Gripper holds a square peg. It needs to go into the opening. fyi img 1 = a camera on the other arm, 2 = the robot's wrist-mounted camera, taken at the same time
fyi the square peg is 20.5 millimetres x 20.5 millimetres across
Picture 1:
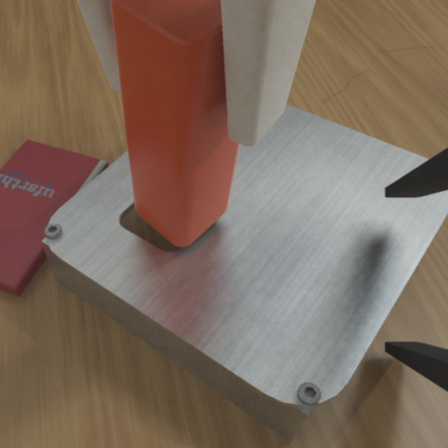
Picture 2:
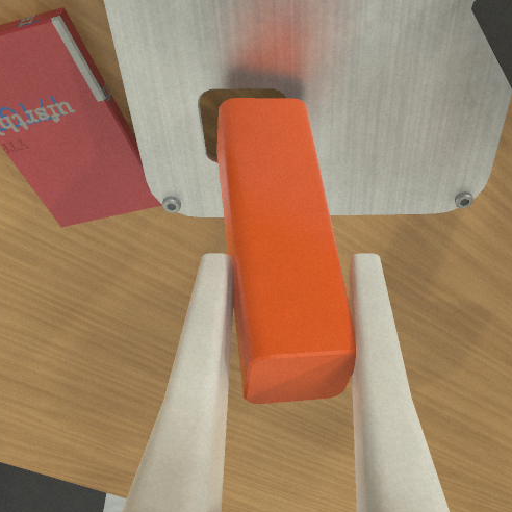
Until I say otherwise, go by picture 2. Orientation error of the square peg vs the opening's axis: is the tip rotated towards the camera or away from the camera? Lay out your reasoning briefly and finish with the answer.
If it were straight, the square peg would be seen about 36° from end-on
It's seen about 44° from end-on
Its back end leans 44 - 36 = 8° away from the camera, so its tip points towards the camera
So: towards
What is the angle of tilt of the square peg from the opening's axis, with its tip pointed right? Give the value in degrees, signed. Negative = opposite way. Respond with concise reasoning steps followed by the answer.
Tip at (260,130)
50 mm back along its center line: (289,309)
If it were straight, that would be at (255,288)
The difference has a component of 36.1 px right
At about 5.14 px/mm, that's 36.1 / 5.14 = 7.0 mm
Its back end leans asin(7.0 / 50) = 8° that way, so its tip points left
So: -8
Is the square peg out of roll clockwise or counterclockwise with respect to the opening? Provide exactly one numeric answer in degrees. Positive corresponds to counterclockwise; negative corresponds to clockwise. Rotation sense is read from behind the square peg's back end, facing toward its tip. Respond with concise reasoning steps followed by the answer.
Across its tip, its midline runs from (219,130) to (300,130)
Matched to the opening, that would run from (219,134) to (301,126)
So it's rolled about 7° clockwise
So: -7
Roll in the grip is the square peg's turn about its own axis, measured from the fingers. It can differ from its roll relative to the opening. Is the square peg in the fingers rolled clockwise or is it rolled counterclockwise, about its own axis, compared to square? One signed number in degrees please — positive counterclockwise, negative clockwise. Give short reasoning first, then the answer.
Across its tip, its midline runs from (219,130) to (300,130)
Square in the fingers, that would run from (219,134) to (301,126)
So it's rolled about 8° clockwise
So: -8
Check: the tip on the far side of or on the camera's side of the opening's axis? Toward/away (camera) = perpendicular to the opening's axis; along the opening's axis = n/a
camera's side
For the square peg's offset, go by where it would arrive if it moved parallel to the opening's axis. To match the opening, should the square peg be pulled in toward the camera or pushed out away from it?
Pushed out
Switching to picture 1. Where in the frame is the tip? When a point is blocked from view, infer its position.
(180,207)
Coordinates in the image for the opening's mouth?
(165,215)
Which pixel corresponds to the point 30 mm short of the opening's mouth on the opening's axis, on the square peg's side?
(162,129)
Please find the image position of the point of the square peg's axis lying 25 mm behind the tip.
(182,149)
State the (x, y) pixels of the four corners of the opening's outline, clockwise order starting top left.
(114,221), (158,180), (215,209), (172,255)
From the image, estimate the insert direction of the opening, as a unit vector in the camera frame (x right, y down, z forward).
[0.05, 0.59, 0.80]
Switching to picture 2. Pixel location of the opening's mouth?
(245,127)
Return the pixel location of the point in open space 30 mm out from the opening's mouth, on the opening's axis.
(240,211)
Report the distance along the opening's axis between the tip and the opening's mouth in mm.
4.1 mm
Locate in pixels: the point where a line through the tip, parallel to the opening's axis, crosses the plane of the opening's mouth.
(261,120)
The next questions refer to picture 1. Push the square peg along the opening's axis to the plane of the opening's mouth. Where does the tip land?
(180,216)
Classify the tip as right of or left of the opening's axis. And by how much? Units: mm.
right, 4.5 mm
